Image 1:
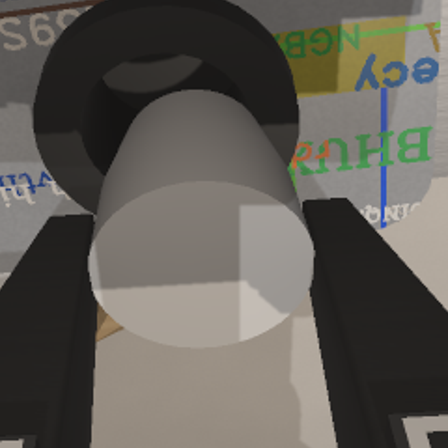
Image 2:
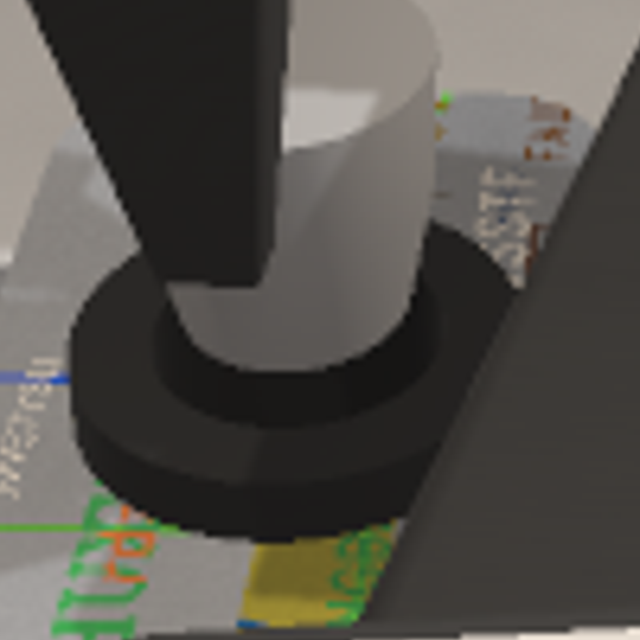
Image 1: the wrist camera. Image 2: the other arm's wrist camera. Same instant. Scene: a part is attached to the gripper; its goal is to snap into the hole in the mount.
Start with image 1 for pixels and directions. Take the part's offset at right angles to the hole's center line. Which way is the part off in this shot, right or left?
It's off to the right.
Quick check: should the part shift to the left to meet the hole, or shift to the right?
It should shift to the left.
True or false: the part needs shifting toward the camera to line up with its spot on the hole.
False
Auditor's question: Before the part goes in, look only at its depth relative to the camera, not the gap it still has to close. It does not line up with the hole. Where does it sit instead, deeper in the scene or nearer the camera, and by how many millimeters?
Nearer the camera, 1.5 mm
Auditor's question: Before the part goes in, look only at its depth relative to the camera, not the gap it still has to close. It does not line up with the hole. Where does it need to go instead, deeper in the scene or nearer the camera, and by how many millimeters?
Deeper in the scene, 1.5 mm
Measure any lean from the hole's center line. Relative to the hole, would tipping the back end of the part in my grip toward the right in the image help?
No
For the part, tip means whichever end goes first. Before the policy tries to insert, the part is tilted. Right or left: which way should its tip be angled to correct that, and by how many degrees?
Right, 1.6 degrees
